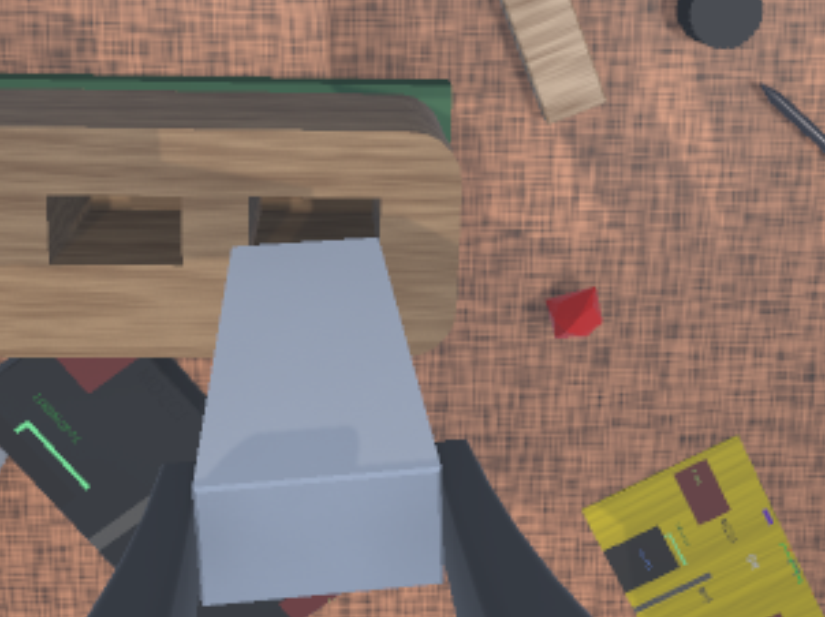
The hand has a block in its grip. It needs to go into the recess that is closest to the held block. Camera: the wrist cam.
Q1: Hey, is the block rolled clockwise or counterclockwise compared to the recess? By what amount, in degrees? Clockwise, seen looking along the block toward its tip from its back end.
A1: 3° counterclockwise

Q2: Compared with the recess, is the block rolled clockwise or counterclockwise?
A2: counterclockwise

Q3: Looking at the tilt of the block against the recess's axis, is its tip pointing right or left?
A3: left

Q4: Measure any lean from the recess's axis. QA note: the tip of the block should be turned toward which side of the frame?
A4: Right

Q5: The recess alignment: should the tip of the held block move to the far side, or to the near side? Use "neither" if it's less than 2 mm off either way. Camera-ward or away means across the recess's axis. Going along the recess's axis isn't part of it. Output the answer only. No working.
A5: neither
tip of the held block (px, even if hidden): (307, 278)
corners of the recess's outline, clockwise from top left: (248, 196), (380, 197), (379, 266), (248, 266)
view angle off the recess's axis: 19°
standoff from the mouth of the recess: 29.7 mm
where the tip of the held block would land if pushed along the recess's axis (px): (310, 230)
